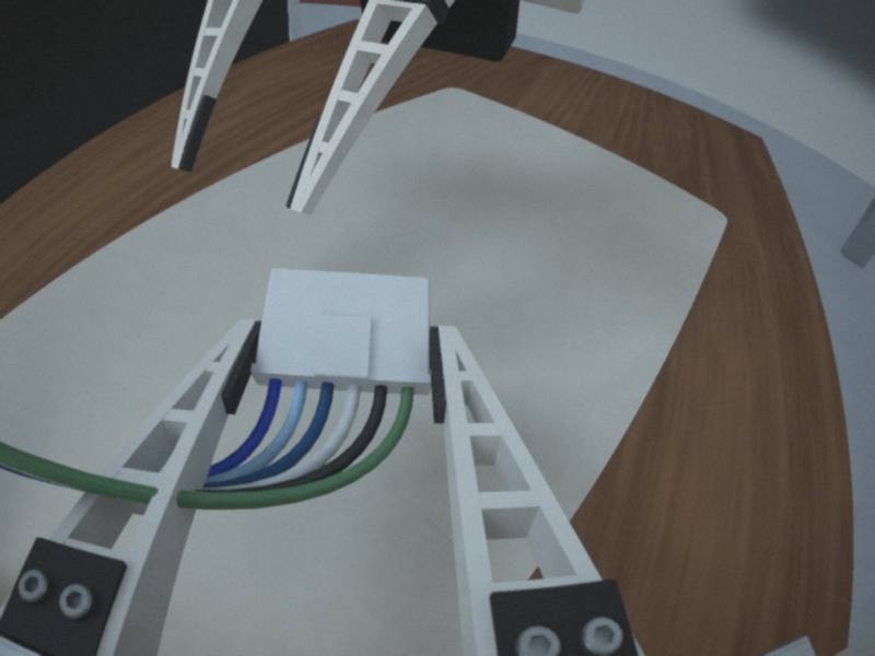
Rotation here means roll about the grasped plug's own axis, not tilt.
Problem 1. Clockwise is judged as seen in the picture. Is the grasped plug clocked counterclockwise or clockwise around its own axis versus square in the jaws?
Clockwise
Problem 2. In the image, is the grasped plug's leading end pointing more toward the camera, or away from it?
Away
